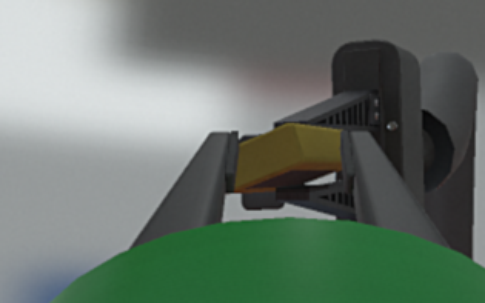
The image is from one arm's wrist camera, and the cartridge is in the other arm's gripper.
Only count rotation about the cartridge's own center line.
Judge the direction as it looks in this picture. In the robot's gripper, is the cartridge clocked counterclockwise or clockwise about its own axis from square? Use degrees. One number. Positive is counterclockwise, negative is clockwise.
19
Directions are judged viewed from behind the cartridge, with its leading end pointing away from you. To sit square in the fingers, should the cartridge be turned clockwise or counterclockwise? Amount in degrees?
Counterclockwise, 19 degrees
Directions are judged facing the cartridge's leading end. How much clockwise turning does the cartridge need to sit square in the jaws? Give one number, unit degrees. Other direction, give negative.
19
